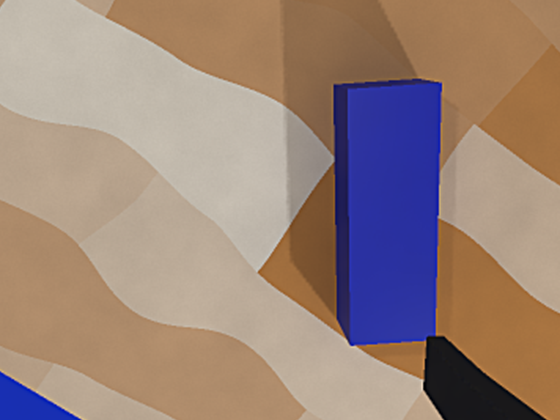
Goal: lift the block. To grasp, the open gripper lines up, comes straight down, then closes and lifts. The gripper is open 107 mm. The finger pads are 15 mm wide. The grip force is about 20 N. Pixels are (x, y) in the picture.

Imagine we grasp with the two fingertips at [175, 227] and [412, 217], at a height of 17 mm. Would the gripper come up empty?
Yes
